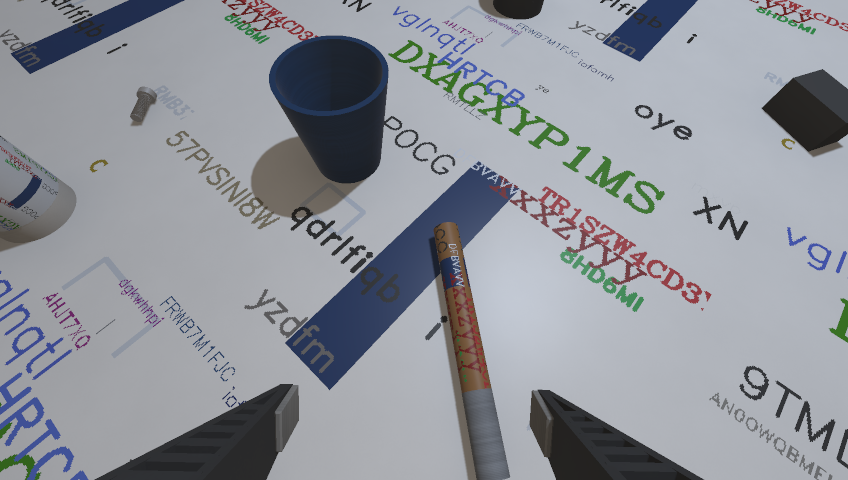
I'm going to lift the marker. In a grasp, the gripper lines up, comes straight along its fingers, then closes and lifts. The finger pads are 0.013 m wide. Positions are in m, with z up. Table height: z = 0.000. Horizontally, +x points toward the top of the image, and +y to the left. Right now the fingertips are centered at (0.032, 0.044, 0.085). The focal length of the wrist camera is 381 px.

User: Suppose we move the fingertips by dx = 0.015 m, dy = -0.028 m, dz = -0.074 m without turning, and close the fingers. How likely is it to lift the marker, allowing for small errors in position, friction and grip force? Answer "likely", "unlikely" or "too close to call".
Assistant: too close to call

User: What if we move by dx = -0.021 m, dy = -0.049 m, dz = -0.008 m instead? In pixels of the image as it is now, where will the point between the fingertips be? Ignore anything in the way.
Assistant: (564, 475)

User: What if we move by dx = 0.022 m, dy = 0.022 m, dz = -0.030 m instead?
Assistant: (365, 353)
